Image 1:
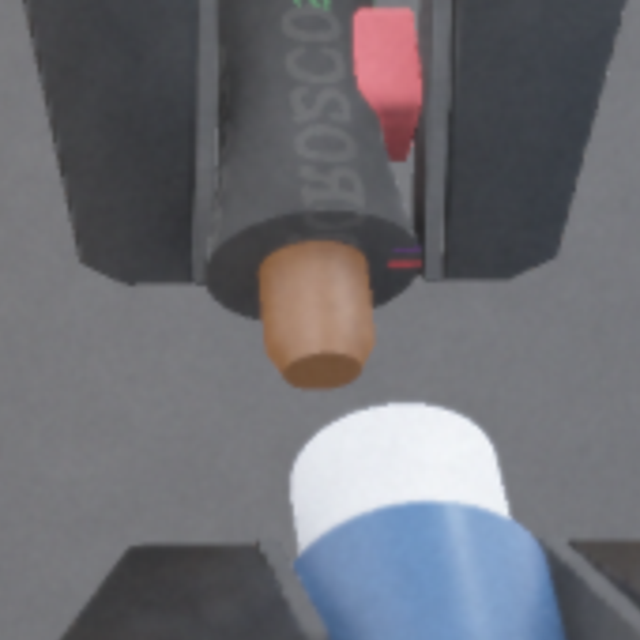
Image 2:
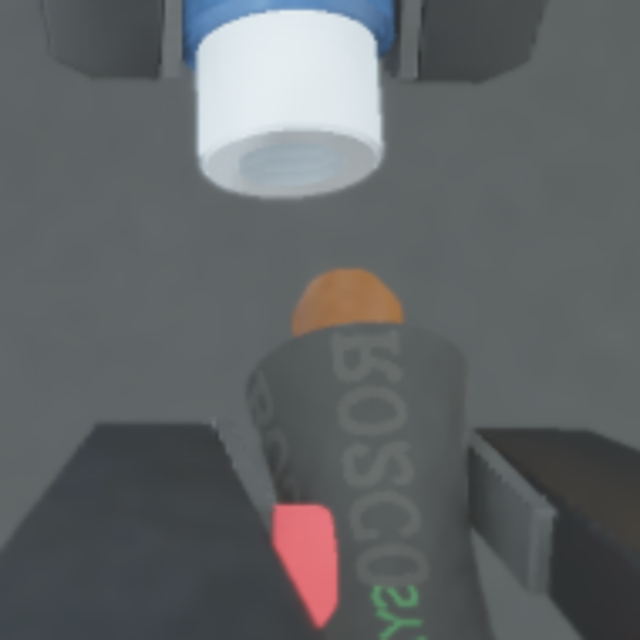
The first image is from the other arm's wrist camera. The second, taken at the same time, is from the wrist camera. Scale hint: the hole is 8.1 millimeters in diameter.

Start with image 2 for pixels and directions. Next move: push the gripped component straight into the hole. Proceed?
No. Swing the gripped component's tail end 4° left and 18° away from the camera, pivoting on its tip. Move the gripped component 3.4 mm left and 0.7 mm towards the camera. Then guide it straight in.
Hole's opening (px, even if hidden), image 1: (391,473)
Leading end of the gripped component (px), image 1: (322,371)
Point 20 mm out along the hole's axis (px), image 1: (354,279)
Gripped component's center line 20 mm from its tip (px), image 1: (299,139)
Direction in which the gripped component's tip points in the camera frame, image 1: [0.01, 0.88, -0.47]
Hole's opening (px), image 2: (290,164)
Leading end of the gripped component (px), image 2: (343,292)
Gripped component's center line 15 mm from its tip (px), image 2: (367,465)
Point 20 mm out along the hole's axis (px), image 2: (301,421)
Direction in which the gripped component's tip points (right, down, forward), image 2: [0.01, -0.80, 0.61]
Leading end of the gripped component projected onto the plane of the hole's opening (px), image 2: (336,165)
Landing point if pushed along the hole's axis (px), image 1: (339,474)

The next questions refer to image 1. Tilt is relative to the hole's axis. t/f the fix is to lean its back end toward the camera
false
